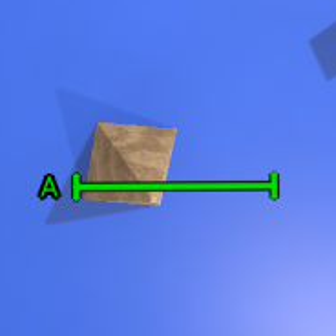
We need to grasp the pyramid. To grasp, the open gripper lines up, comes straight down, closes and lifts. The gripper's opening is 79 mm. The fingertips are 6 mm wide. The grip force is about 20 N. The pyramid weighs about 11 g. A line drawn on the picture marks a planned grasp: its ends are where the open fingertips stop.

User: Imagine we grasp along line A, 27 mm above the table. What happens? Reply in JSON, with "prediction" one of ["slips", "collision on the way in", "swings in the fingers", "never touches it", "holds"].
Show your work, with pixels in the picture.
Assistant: Open fingertips: (76, 187) and (274, 185)
Way in: clear.
The fingers overlap it by 18 mm from their tips.
Width at the pads: 14 mm
Once gripped, the pads press on it about 20° from head-on.
Weight: about 11 g
Center of mass: (135, 173), 0 mm horizontally from the middle of where it's gripped
The pads can hold that.
Answer: {"prediction": "holds"}
